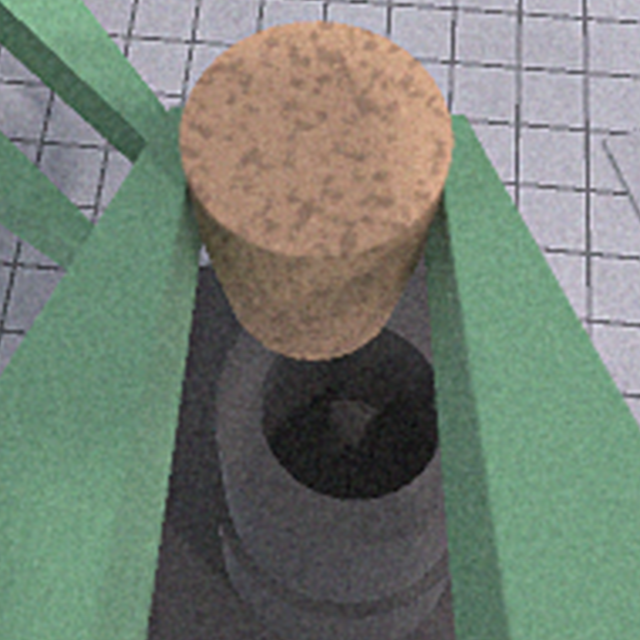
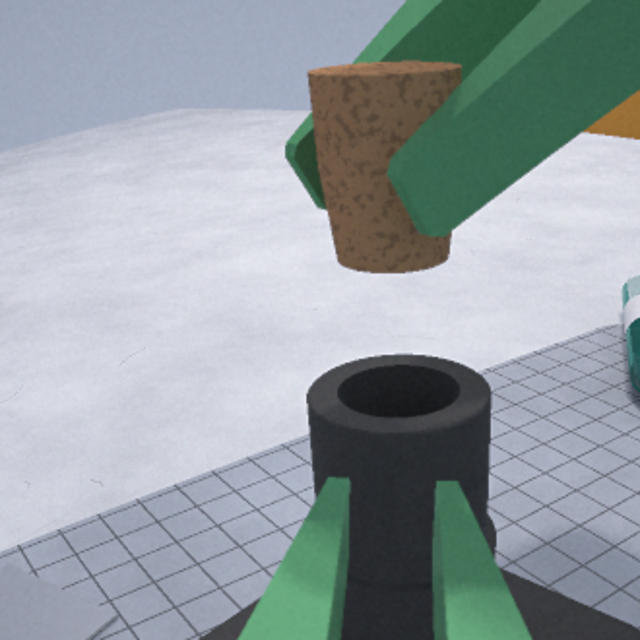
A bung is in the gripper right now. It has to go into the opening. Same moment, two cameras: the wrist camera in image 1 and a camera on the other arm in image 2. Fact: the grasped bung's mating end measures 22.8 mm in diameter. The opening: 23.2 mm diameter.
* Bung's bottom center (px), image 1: (312, 278)
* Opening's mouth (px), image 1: (352, 407)
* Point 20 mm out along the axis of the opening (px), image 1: (358, 350)
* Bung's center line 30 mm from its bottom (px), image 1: (315, 142)
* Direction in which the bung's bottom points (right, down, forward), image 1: [0.05, 0.51, 0.86]
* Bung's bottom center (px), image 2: (393, 256)
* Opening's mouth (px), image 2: (398, 389)
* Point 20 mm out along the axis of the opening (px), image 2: (395, 288)
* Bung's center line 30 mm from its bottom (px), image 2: (384, 77)
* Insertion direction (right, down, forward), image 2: [0.06, 0.85, 0.52]
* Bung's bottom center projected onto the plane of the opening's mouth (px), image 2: (398, 407)
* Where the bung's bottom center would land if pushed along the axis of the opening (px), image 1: (309, 367)
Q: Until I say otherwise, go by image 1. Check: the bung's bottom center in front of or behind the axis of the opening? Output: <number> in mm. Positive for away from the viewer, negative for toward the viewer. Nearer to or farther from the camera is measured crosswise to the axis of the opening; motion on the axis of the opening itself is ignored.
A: +4.7
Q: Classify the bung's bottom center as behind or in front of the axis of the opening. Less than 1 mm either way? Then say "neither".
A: Behind
